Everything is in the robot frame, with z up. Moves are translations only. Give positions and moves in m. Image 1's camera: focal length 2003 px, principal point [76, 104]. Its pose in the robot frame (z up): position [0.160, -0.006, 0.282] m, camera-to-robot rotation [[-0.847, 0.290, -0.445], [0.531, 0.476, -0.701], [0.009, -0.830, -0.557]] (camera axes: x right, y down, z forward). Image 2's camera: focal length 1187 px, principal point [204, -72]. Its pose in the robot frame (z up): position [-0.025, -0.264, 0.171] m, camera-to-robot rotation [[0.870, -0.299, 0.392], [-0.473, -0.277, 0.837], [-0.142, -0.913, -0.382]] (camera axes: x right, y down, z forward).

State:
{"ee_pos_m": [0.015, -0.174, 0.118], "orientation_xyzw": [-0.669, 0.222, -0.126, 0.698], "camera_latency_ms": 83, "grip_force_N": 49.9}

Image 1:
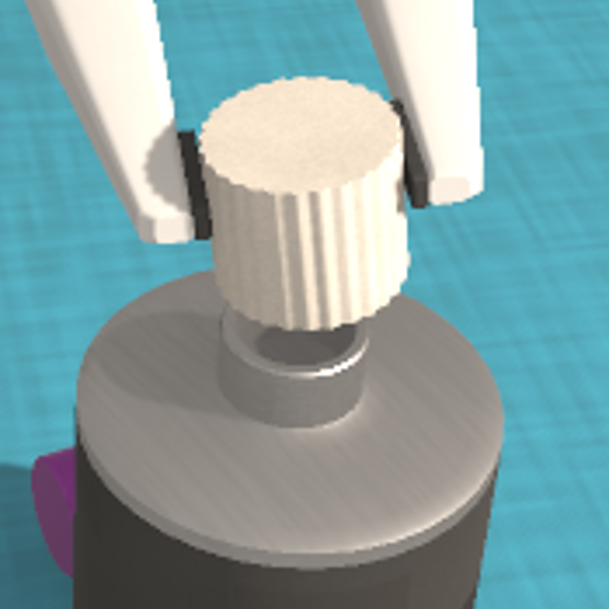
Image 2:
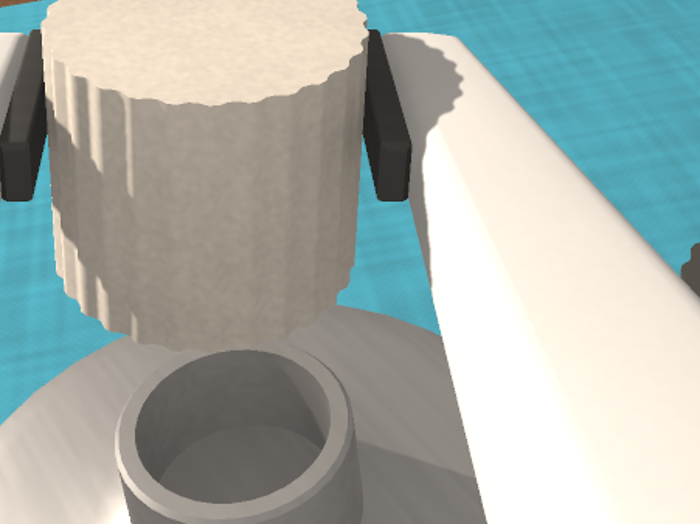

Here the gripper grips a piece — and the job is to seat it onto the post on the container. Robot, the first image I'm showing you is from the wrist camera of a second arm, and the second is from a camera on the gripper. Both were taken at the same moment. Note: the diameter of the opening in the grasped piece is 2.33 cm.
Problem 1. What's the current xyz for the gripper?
[0.015, -0.174, 0.118]
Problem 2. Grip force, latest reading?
49.9 N
